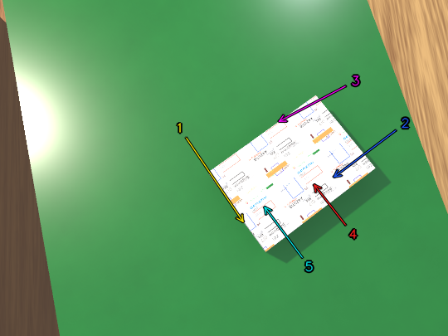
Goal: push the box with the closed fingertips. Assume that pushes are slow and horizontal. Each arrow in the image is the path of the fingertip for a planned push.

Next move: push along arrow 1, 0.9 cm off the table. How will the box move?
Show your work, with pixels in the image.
The push goes from (186, 137) to (243, 221).
In the image, it goes mostly down.
The center of mass is at (290, 172).
The push's line passes left of the center of mass.
Pushing down, left of the center of mass, turns it counterclockwise.
Answer: It slides, and turns counterclockwise by about 40° (seen from above).
